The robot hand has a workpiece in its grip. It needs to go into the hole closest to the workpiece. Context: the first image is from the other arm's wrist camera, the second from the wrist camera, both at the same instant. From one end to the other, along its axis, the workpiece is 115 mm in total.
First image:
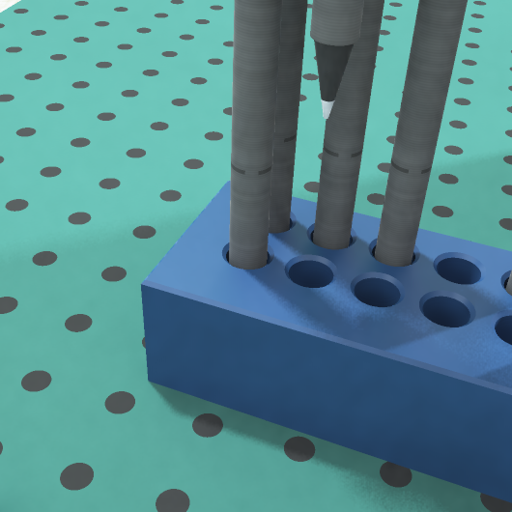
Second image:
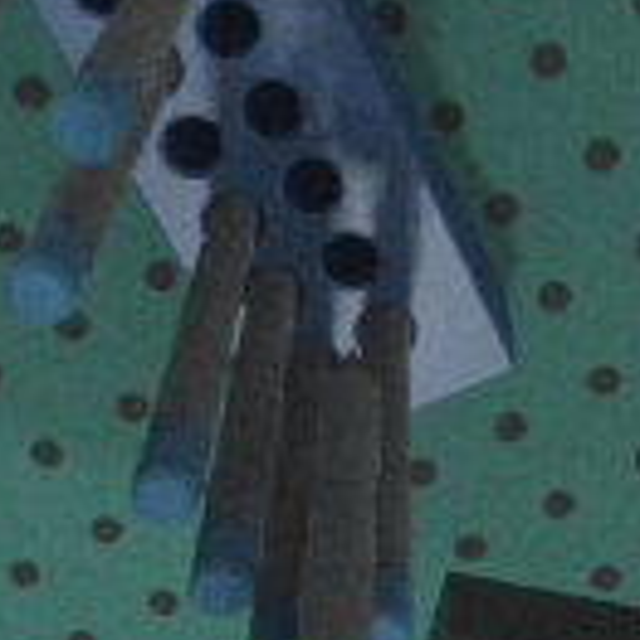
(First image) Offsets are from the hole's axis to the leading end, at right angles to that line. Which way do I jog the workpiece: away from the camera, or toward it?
away
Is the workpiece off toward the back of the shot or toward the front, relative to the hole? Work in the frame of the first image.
Toward the front
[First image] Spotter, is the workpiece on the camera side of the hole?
Yes
